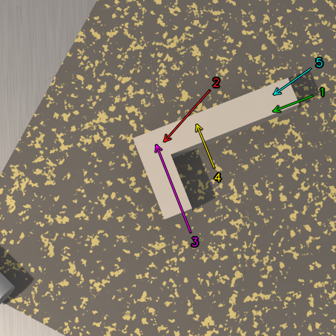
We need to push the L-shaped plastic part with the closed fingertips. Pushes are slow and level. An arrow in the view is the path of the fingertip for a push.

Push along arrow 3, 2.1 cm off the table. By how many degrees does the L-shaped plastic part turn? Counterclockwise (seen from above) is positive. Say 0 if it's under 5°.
-31
